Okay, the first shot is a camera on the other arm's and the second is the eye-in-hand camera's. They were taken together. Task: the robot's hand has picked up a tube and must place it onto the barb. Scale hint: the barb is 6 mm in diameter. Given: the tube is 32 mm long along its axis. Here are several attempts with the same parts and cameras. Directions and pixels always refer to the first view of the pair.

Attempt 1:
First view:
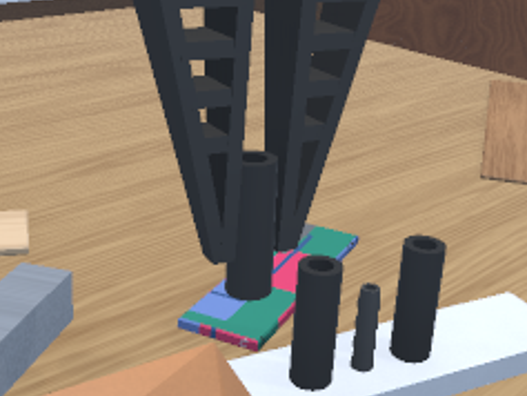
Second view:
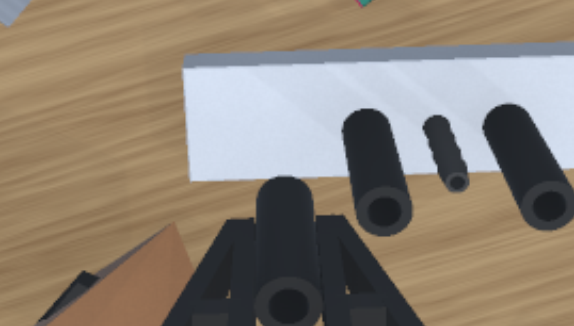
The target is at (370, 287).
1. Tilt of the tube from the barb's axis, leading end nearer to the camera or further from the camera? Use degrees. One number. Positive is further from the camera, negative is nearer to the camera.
-2

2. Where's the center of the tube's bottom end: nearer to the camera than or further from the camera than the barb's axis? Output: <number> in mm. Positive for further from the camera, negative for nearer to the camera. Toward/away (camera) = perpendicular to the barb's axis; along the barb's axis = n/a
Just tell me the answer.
-17.6
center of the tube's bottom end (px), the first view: (248, 290)

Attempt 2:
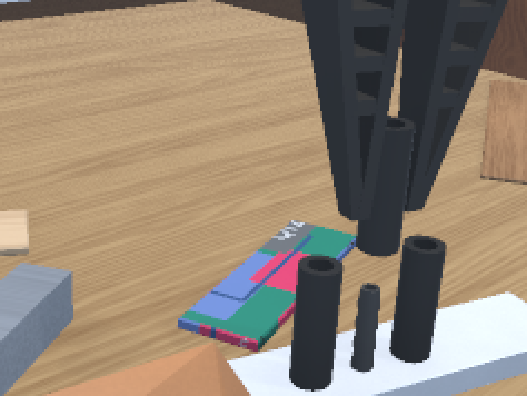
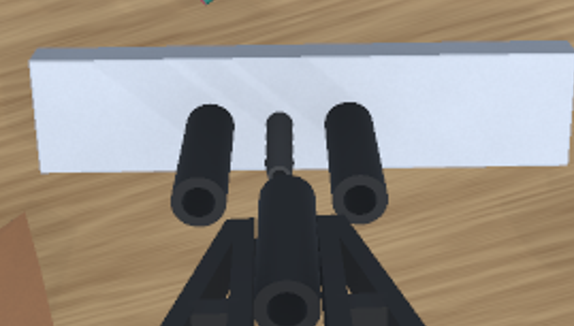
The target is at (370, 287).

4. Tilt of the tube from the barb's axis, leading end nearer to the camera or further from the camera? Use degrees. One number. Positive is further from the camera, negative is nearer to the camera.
1

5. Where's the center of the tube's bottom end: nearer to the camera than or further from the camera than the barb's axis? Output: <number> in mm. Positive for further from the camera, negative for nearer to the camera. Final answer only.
1.8
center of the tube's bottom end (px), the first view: (377, 247)

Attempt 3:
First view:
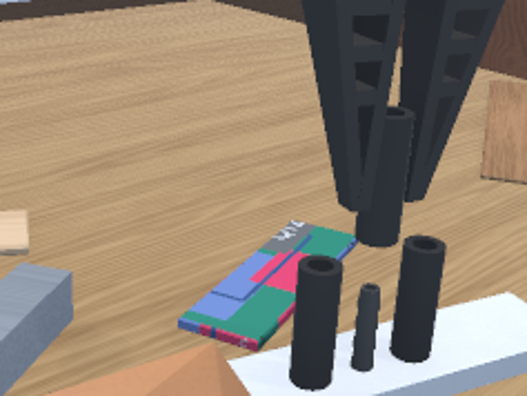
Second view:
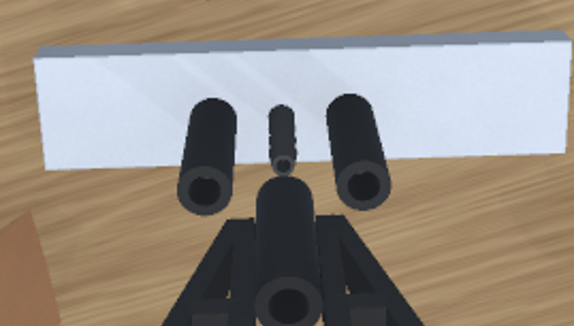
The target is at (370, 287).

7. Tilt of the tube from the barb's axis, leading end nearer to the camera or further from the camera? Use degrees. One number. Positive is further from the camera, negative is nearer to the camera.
0

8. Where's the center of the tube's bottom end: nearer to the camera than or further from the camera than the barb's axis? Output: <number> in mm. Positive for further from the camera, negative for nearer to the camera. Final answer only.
0.0
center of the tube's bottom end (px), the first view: (376, 238)
